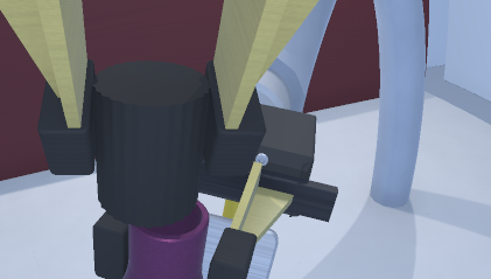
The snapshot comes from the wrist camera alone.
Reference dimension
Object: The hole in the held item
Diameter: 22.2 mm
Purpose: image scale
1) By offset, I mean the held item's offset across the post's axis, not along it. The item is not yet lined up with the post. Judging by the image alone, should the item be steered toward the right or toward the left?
Toward the right
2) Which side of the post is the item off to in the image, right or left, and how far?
Left, 5.8 mm
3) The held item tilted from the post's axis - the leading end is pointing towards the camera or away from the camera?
Away
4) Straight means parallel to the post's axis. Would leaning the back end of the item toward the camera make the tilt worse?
Yes
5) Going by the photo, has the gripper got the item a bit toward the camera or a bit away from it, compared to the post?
A bit away from the camera, 2.4 mm.
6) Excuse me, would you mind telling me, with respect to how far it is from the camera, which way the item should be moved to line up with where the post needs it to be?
Nearer the camera
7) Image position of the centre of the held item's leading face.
(147, 193)
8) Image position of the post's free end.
(169, 213)
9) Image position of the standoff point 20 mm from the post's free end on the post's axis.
(173, 146)
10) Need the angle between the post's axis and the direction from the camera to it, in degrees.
51.8 degrees
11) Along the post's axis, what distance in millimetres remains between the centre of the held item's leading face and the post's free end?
4.3 mm
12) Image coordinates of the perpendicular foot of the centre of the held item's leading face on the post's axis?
(170, 200)
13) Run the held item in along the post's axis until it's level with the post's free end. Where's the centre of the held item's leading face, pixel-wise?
(147, 206)
